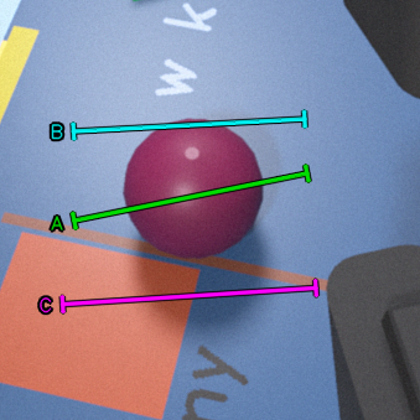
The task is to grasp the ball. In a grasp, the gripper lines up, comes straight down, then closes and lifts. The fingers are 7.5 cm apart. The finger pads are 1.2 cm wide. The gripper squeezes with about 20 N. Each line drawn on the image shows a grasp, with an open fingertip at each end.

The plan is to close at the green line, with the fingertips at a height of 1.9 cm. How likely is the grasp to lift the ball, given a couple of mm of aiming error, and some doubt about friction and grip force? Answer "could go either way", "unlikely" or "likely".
likely
